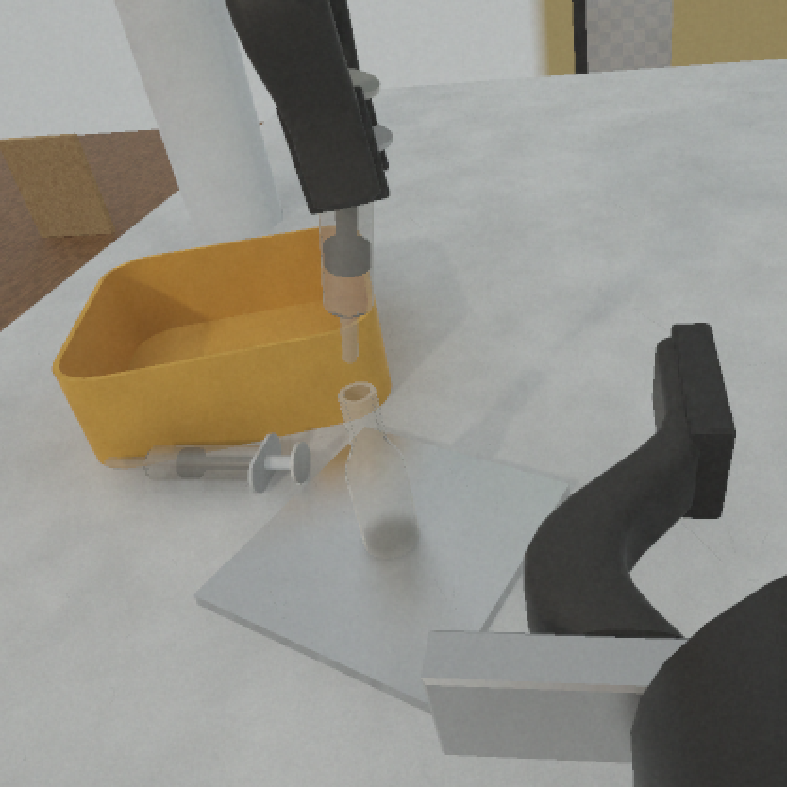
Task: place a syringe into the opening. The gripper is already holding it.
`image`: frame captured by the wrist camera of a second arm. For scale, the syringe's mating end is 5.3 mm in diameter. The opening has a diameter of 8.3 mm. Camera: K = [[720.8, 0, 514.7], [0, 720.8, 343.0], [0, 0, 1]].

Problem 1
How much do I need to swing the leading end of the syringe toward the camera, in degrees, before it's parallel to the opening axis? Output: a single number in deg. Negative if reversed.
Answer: 11
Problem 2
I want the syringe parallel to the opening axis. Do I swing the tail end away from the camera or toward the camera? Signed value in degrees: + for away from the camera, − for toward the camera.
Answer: 11
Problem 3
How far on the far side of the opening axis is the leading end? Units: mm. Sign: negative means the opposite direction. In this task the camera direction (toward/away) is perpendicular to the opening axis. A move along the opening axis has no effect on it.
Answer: 1.3
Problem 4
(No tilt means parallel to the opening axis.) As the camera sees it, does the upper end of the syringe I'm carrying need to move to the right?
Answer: No
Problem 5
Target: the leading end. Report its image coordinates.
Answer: (350, 358)
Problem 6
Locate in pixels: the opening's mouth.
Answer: (356, 392)
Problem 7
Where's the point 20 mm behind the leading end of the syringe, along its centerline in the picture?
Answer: (348, 306)
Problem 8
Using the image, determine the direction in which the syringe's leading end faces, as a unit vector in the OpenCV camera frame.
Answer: [-0.13, 0.77, 0.63]
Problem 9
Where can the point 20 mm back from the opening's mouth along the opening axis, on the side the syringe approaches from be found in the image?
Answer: (343, 338)
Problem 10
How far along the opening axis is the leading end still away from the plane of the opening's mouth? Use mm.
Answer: 12.0 mm
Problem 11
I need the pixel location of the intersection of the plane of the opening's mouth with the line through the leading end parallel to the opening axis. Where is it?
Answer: (357, 390)
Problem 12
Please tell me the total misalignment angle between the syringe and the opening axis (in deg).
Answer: 14
